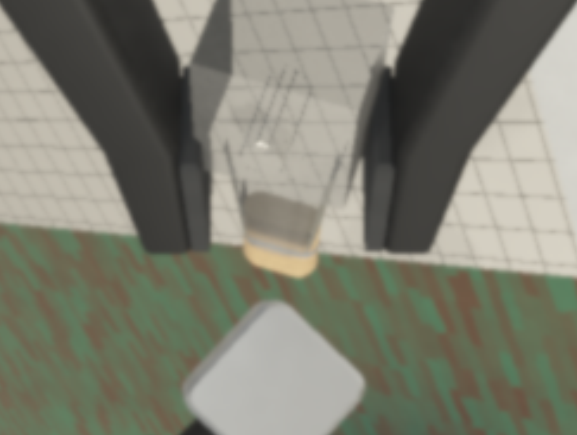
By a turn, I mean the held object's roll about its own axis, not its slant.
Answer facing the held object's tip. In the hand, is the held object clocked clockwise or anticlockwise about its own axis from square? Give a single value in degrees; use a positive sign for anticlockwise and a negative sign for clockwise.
+17.5

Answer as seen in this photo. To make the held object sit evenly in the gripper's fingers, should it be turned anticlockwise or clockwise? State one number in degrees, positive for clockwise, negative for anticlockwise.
-17.5
